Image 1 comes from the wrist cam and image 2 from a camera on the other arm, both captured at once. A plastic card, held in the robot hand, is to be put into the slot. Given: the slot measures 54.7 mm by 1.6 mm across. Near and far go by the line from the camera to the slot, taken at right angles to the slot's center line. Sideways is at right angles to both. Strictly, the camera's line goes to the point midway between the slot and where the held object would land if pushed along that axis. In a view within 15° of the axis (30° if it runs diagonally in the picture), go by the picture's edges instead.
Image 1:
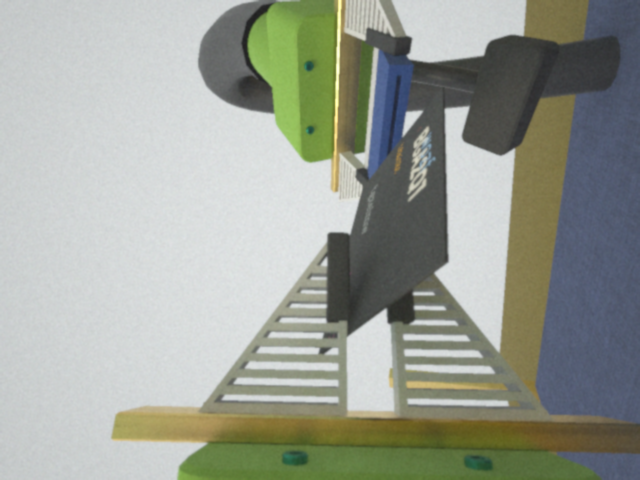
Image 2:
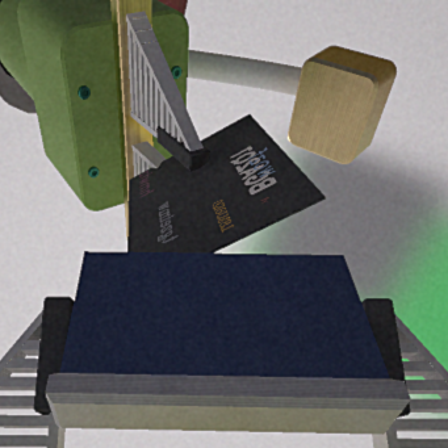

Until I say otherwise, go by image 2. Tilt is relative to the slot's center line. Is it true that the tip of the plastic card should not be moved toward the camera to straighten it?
Yes

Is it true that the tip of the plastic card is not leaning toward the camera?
No

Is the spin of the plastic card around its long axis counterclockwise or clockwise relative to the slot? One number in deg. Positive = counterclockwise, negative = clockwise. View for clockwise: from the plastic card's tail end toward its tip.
-28

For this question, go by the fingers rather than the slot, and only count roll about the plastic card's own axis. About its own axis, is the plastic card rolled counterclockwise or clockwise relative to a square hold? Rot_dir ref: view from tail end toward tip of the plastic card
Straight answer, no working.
clockwise

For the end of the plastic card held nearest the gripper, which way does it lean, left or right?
left

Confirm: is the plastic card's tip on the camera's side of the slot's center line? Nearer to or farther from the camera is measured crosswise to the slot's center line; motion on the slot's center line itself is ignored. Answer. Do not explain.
yes

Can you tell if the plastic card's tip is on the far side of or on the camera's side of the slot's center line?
camera's side
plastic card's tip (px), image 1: [398, 144]
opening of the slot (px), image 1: [390, 144]
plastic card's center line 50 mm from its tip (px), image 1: [384, 223]
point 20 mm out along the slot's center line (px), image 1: [397, 167]
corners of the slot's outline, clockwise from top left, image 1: [397, 77], [401, 77], [385, 197], [381, 197]
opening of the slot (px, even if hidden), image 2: [211, 267]
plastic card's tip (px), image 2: [221, 248]
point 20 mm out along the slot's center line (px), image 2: [208, 218]
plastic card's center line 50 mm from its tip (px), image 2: [197, 179]
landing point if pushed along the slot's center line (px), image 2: [222, 260]
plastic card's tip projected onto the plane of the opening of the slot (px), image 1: [396, 139]

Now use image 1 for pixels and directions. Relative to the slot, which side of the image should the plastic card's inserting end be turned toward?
Left

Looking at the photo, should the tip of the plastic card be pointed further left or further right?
It should be pointed further left.
